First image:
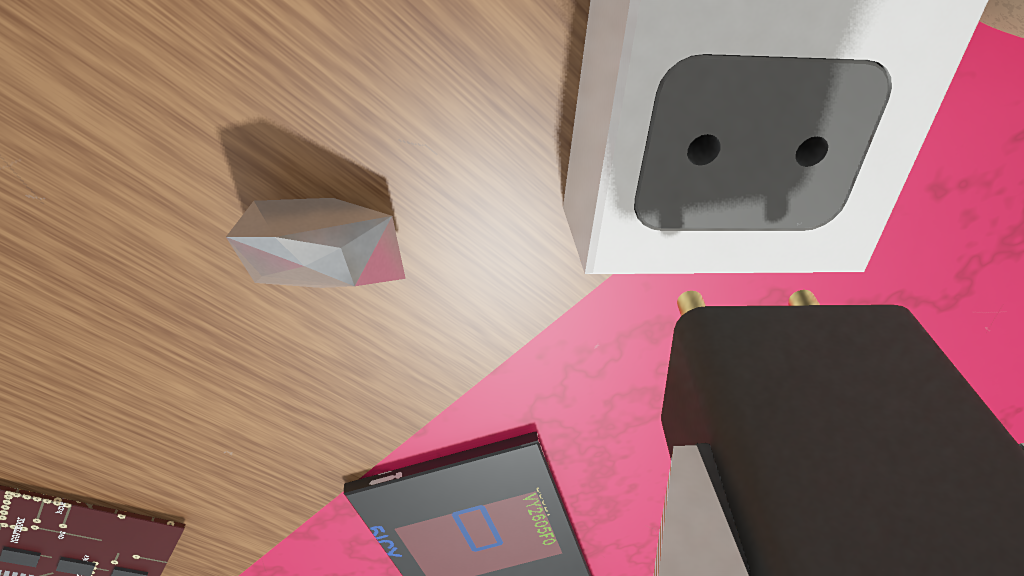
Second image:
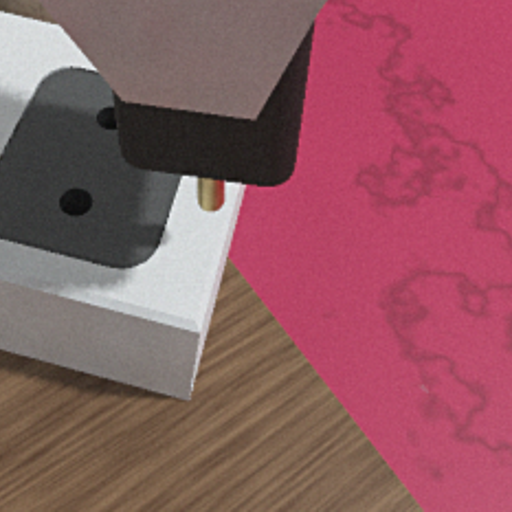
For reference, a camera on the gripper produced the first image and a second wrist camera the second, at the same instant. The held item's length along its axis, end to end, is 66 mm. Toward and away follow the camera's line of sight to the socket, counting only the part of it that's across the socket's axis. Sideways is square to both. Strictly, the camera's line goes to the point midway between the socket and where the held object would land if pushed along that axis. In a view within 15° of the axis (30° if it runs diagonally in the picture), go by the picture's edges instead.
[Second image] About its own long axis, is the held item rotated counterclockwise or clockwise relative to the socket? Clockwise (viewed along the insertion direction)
counterclockwise

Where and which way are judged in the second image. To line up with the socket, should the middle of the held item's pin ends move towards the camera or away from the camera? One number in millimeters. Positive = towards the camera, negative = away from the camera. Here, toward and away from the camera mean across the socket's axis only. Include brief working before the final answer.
The second image: leading end at [220, 150], socket at [94, 158]
The first image: leading end at [744, 299], socket at [758, 150]
Let g be the gap along the axis, d the offset away from the second image's camera, and s the offset to the right in the second image
s ≈ 21.2 mm
In the second image it looks 0.8 mm out along the axis: 0.6 g + 0.79 d - 0.08 s = 0.8
In the first image it looks -17.1 mm across the axis (right is positive): 0.81 d - 0.59 s = -17.1
Solving: g = 11.6 mm, d = -5.7 mm
Final answer: -5.7

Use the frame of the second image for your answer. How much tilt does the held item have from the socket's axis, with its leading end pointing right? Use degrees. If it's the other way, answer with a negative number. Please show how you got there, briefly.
Leading end at [220, 150]
10 mm back along its center line: [221, 115]
If it were straight, that would be at [226, 110]
The difference has a component of 5.2 px left
At about 6.35 px/mm, that's 5.2 / 6.35 = 0.8 mm
Its tail end leans asin(0.8 / 10) = 5° that way, so its leading end points right
Final answer: 5

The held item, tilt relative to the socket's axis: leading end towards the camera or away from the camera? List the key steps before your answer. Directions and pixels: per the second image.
If it were straight, the held item would be seen about 38° from end-on
It's seen about 32° from end-on
Its tail end leans 38 - 32 = 6° towards the camera, so its leading end points away from the camera
Final answer: away

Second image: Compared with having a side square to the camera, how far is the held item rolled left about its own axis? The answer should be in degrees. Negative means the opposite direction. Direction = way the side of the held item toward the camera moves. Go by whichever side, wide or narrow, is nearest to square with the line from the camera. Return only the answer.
8

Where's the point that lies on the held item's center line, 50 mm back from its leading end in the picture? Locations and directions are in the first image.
[868, 551]

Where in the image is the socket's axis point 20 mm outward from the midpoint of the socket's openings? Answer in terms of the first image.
[812, 213]

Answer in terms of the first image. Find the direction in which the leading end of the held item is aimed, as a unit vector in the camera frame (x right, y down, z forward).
[0.00, -0.55, 0.83]

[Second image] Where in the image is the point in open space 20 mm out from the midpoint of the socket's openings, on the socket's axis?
[95, 82]

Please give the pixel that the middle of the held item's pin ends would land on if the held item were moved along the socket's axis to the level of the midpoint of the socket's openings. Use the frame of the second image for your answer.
[214, 192]

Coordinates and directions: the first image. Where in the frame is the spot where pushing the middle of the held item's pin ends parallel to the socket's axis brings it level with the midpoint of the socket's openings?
[720, 259]
